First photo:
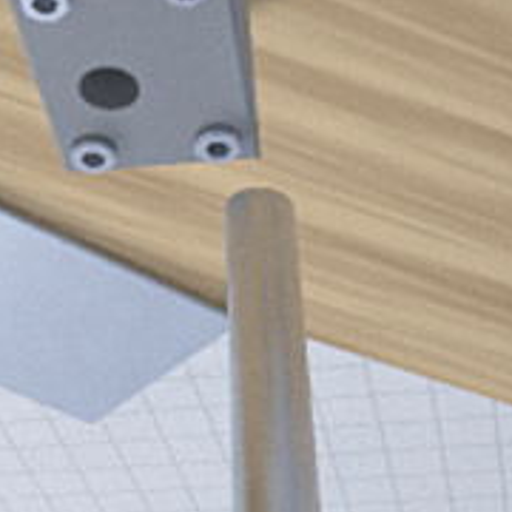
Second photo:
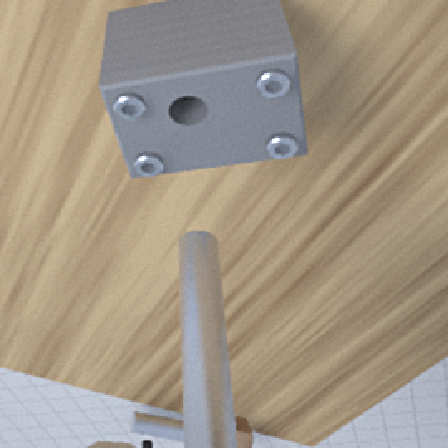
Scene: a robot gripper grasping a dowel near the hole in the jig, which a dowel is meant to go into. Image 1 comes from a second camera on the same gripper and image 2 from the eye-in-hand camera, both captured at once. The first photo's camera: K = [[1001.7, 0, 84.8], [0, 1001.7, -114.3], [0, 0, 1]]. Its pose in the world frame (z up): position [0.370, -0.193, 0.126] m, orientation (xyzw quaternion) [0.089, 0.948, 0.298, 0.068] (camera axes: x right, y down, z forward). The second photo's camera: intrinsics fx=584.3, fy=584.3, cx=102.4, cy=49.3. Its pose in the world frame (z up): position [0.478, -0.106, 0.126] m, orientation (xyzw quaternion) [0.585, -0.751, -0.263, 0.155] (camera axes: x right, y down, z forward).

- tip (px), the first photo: (259, 208)
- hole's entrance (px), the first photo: (109, 88)
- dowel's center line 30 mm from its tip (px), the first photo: (274, 476)
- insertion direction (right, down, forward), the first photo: [0.08, -0.58, 0.81]
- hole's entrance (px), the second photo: (188, 111)
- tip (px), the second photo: (198, 243)
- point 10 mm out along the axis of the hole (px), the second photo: (190, 144)
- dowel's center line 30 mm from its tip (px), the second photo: (207, 396)
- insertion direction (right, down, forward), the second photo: [0.08, -0.58, 0.81]
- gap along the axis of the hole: 19.3 mm
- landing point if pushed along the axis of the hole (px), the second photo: (193, 172)
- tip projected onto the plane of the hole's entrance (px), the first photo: (250, 88)

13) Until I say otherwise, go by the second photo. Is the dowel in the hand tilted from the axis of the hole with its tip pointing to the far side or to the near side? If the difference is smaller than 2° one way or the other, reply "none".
none

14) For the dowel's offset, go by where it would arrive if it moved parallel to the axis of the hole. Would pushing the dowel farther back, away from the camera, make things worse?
Yes

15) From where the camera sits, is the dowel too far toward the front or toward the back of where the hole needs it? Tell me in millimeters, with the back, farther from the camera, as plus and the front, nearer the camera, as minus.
+19.0 mm
